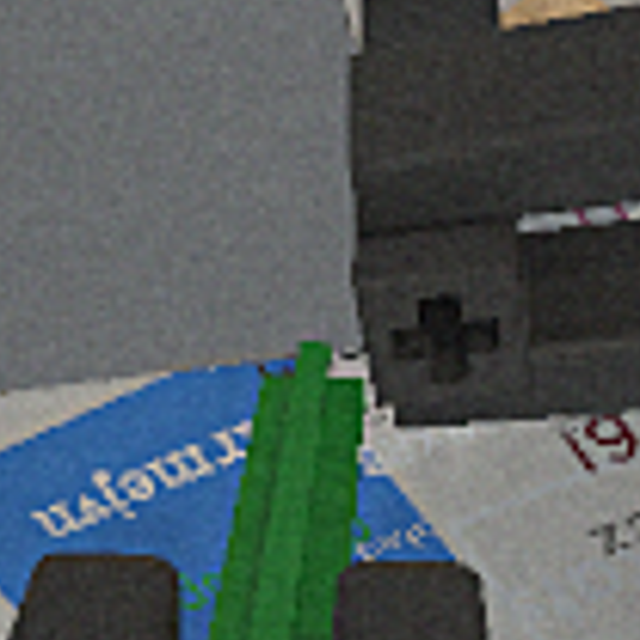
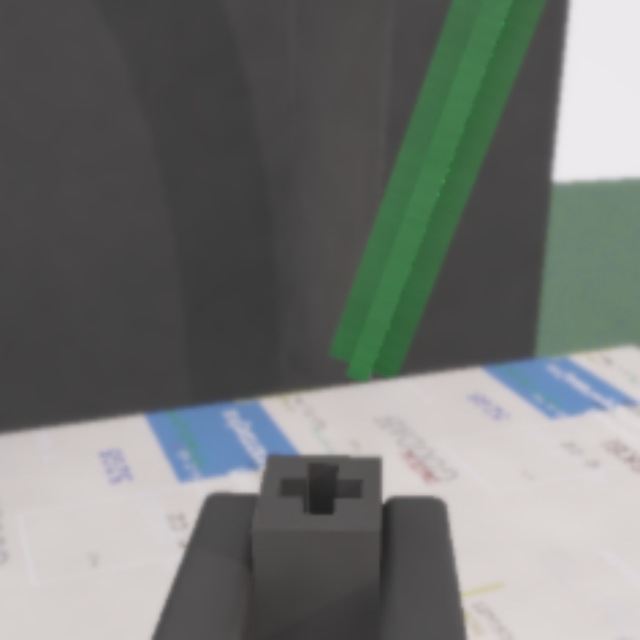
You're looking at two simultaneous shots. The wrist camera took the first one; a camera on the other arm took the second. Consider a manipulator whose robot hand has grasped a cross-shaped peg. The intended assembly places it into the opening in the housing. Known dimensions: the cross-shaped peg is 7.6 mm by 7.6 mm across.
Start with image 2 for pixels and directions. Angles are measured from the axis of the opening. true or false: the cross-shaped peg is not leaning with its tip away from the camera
false

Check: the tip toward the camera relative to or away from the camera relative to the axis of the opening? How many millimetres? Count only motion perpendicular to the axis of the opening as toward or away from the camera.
Away, 9 mm

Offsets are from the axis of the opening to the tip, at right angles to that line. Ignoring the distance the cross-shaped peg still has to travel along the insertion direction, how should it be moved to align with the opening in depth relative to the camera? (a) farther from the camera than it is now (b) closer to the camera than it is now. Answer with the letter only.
b

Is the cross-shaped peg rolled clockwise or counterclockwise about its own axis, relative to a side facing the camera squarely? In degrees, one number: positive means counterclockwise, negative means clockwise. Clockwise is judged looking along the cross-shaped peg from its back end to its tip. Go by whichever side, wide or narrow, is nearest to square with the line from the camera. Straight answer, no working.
-2

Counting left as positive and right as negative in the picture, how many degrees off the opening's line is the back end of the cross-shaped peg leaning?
-18°

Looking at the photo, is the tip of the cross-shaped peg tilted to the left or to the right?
To the left.

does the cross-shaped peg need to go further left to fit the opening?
yes

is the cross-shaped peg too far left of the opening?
no
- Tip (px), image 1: (313, 390)
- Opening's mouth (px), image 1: (444, 340)
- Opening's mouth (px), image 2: (320, 487)
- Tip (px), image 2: (364, 362)
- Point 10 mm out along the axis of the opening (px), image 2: (318, 405)
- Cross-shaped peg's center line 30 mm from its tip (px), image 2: (462, 99)
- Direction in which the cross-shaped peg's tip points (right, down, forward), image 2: [-0.32, 0.82, 0.48]
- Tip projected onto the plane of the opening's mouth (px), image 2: (363, 438)
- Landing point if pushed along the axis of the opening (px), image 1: (317, 312)

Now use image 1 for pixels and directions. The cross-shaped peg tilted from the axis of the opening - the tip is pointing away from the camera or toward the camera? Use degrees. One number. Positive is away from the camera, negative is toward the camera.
18
